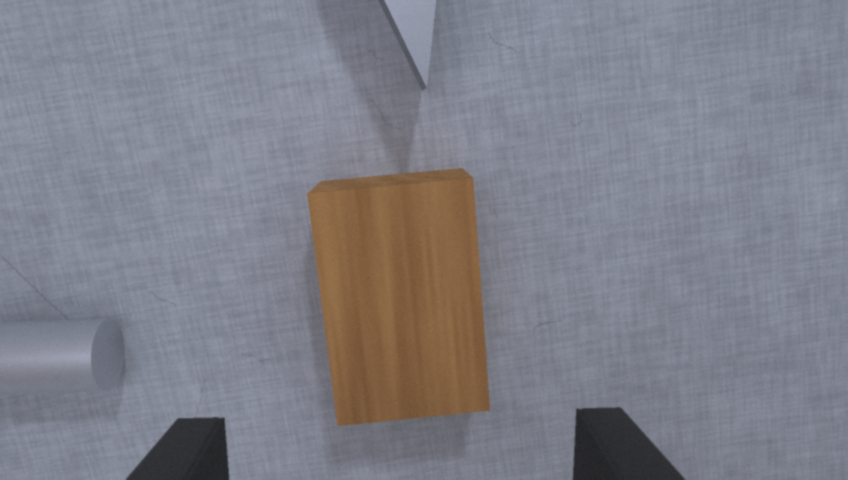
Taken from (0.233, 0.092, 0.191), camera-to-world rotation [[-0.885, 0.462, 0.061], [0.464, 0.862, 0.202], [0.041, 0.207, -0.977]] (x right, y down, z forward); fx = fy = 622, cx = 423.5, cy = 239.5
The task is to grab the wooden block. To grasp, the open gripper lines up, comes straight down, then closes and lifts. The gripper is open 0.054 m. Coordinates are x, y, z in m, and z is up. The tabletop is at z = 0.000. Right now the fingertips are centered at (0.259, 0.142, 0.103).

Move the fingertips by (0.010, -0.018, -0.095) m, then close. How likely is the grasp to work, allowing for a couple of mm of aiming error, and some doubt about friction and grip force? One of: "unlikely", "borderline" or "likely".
unlikely

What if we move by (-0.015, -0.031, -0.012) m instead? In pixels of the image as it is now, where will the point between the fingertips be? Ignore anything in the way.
(397, 238)

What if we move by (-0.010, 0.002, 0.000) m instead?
(466, 452)

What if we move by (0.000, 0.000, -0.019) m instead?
(401, 409)

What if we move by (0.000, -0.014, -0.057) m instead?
(373, 288)

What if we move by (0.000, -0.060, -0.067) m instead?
(285, 119)

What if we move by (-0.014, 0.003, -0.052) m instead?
(458, 327)
